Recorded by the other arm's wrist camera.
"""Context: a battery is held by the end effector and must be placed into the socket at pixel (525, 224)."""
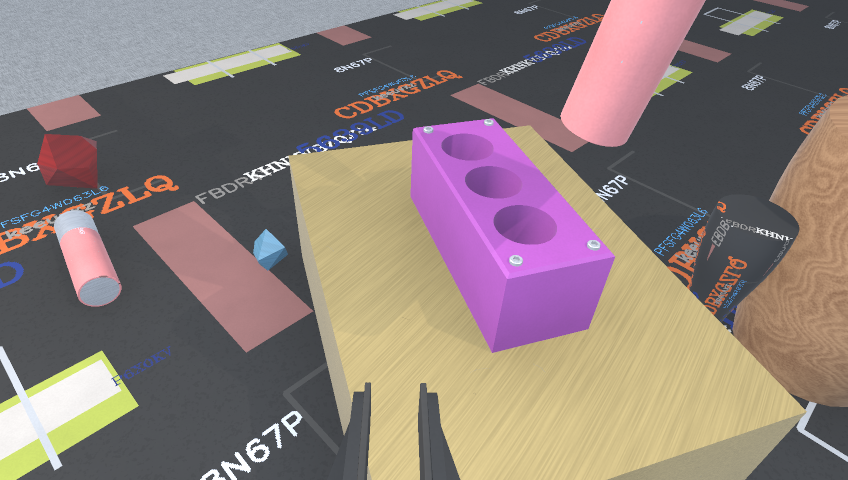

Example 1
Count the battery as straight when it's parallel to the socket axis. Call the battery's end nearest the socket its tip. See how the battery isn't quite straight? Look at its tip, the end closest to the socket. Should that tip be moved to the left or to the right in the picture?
Right

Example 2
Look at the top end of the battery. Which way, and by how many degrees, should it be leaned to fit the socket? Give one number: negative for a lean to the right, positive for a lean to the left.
+10°
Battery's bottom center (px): [593, 127]
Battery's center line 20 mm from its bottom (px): [624, 65]
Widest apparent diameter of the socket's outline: 64 px
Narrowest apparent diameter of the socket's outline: 38 px
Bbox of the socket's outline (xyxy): [493, 205, 556, 244]
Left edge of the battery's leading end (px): [560, 115]
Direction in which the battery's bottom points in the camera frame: [-0.21, 0.71, 0.67]

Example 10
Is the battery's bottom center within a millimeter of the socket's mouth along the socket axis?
No
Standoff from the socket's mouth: 4.08 cm
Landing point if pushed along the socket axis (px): [564, 232]
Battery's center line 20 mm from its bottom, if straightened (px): [611, 62]
